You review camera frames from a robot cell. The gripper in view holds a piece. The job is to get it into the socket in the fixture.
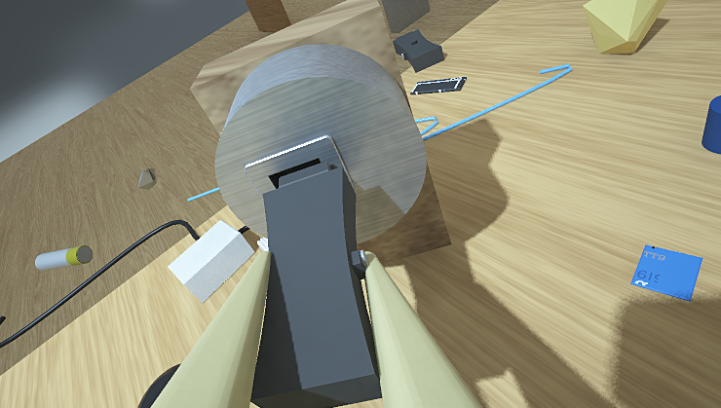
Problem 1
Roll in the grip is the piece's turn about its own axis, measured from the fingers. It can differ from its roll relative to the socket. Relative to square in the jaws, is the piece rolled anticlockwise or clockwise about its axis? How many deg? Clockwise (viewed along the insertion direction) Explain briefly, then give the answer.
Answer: Across its tip, its midline runs from (286, 187) to (331, 171)
Square in the fingers, that would run from (284, 180) to (333, 178)
So it's rolled about 22° anticlockwise
Answer: Anticlockwise, 22°

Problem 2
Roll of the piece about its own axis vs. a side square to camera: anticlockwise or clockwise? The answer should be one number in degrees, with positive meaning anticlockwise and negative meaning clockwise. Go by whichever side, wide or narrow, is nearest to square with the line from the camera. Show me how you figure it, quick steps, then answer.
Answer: Across its tip, its midline runs from (286, 187) to (331, 171)
Square to the camera, that would run from (284, 180) to (333, 178)
So it's rolled about 21° anticlockwise
Answer: 21

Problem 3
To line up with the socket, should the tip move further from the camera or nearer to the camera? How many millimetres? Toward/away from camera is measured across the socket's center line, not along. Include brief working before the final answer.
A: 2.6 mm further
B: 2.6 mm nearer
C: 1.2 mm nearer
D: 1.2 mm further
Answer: Tip at (308, 179), socket at (300, 180)
Gap along the axis ≈ 1.1 mm
Pushed straight in, it lands at (308, 177)
Its miss has a component of 3.0 px nearer to the camera
Scale that way ≈ 2.54 px/mm
Offset = 3.0 / 2.54 = 1.2 mm
Answer: D

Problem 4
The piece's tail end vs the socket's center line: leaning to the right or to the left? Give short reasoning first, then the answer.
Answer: Tip at (308, 179)
50 mm back along its center line: (317, 330)
If it were straight, that would be at (307, 319)
The difference has a component of 11.0 px to the right
At about 4.61 px/mm, that's 11.0 / 4.61 = 2.4 mm
Its tail end leans asin(2.4 / 50) = 3° that way, so its tip points to the left
Answer: Right

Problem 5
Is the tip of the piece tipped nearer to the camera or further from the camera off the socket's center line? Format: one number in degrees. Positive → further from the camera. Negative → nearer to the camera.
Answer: -5

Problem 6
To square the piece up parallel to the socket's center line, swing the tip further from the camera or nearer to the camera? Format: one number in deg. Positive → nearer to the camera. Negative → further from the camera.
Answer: -5
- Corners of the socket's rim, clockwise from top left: (269, 176), (318, 159), (330, 184), (284, 199)
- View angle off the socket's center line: 37°
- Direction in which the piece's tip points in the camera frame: [-0.05, -0.69, 0.73]
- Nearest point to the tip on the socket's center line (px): (300, 182)
